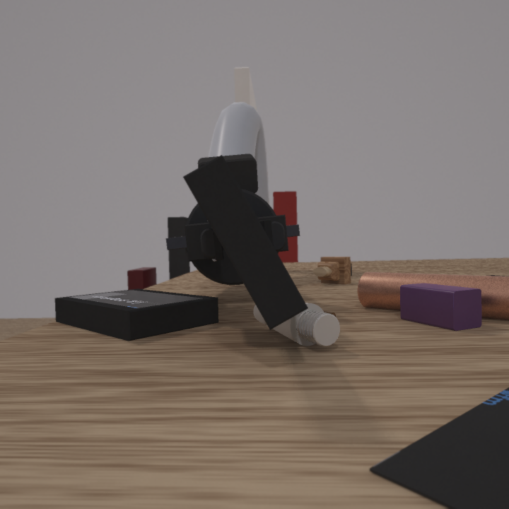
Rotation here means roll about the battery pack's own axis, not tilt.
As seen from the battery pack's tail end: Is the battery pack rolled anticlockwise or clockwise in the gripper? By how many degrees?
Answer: Clockwise, 23 degrees

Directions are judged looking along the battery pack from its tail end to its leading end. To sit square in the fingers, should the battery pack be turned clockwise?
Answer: No
